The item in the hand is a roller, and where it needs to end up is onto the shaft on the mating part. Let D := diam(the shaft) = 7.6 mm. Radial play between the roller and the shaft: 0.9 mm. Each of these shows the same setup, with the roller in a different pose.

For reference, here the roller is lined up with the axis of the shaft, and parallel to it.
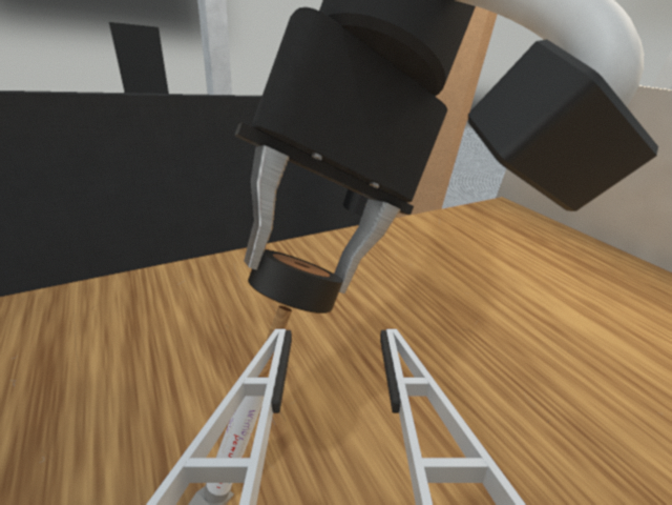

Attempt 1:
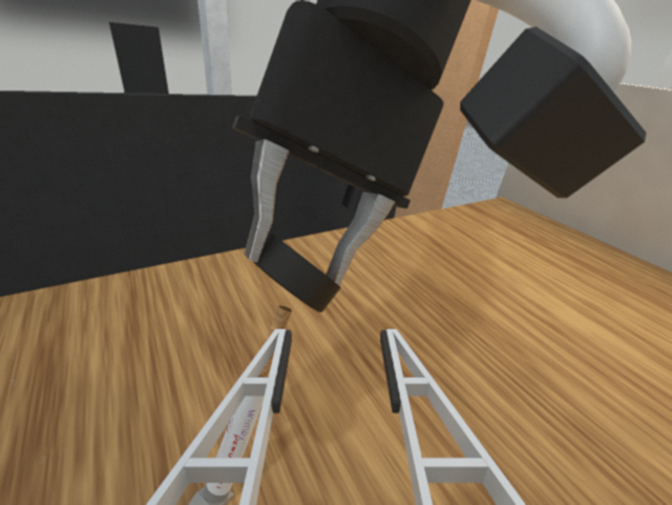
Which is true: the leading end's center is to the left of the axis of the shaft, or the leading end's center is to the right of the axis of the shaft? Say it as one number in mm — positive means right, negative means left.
-3
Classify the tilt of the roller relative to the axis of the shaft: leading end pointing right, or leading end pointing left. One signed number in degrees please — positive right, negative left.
-18
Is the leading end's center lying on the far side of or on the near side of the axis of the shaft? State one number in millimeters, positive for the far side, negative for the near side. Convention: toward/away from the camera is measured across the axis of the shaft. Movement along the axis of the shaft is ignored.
2
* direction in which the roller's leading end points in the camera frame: [-0.61, 0.79, -0.10]
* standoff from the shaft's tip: 11 mm

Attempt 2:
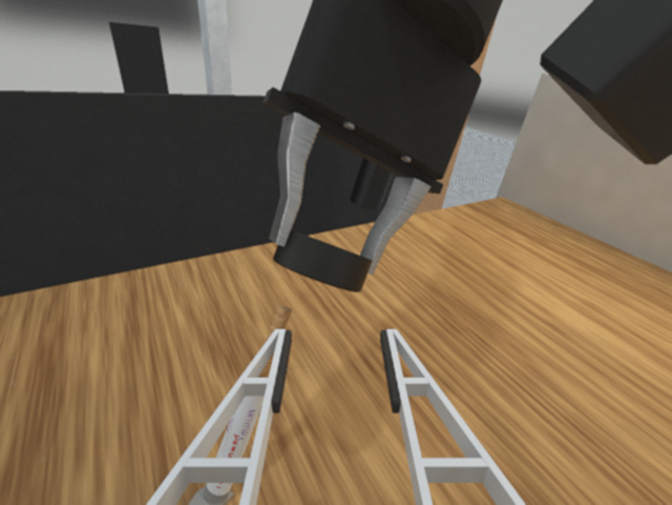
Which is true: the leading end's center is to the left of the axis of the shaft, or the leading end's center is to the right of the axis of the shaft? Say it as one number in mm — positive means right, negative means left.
9
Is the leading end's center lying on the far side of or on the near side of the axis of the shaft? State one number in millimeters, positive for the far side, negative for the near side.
-8
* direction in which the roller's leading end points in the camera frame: [-0.35, 0.94, 0.01]
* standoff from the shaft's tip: 23 mm

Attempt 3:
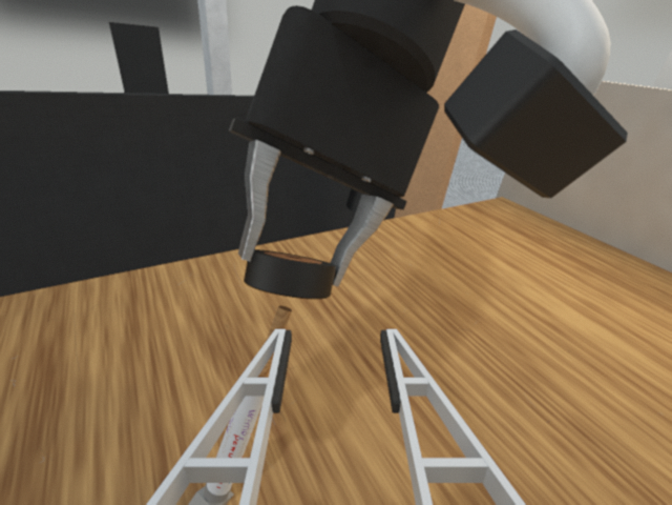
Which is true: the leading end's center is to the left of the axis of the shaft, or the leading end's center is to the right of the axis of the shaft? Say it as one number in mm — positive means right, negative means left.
-3
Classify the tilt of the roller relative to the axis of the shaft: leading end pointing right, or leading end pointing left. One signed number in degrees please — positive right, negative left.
10
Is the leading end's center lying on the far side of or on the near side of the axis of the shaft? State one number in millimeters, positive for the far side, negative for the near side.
4
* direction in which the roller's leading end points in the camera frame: [-0.19, 0.98, 0.04]
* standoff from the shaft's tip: 9 mm

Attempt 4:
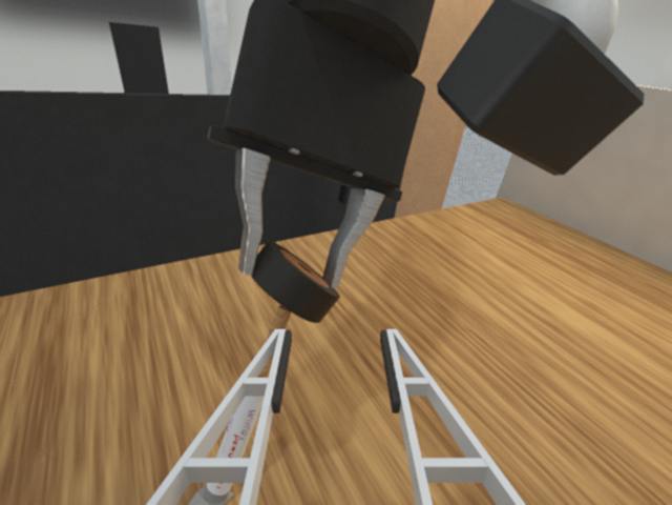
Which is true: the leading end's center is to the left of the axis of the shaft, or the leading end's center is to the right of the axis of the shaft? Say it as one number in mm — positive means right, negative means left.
-3
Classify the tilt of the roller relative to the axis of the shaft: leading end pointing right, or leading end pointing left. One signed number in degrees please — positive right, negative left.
-18
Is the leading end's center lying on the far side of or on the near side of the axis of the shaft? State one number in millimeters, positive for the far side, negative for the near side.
-3
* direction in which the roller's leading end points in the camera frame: [-0.62, 0.78, 0.02]
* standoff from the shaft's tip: 8 mm

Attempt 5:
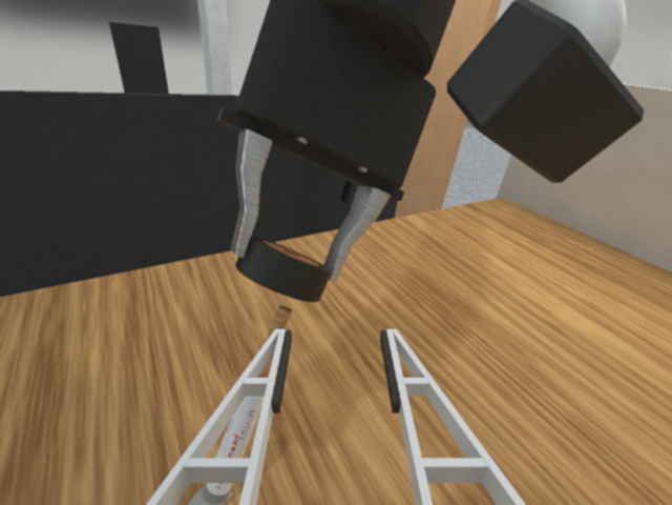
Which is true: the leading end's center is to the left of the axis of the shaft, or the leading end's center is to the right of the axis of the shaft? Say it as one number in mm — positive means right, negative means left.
-8
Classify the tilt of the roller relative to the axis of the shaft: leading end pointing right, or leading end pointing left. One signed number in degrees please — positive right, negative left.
-3
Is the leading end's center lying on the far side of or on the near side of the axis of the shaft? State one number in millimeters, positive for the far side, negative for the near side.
-2
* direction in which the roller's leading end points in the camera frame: [-0.41, 0.91, 0.03]
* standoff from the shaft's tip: 12 mm
